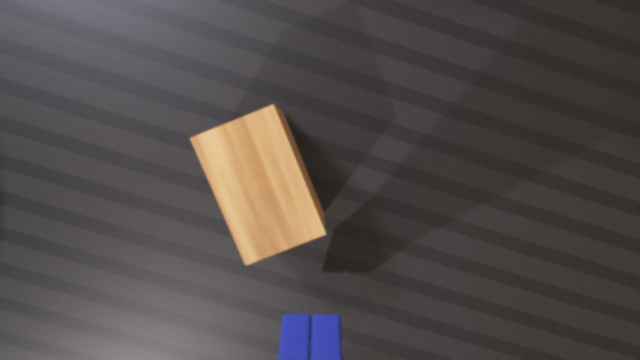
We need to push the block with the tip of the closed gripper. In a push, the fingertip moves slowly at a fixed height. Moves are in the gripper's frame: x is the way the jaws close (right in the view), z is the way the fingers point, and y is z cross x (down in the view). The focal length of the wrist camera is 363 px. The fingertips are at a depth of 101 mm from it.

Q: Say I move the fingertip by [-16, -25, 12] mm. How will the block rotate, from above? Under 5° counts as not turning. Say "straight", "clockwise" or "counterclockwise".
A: clockwise
